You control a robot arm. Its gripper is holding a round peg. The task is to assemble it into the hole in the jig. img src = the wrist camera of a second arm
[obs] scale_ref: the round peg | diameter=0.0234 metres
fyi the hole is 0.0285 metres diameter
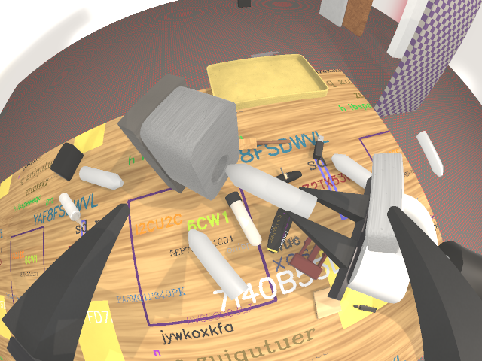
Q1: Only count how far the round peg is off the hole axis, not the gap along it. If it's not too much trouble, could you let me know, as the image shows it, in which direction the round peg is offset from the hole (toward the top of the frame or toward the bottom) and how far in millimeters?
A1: Toward the top of the frame, 4.1 mm
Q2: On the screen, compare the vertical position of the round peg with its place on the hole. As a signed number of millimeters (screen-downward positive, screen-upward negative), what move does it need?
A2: +4.1 mm
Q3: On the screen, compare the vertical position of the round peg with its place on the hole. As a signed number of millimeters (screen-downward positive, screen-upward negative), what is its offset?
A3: -4.1 mm
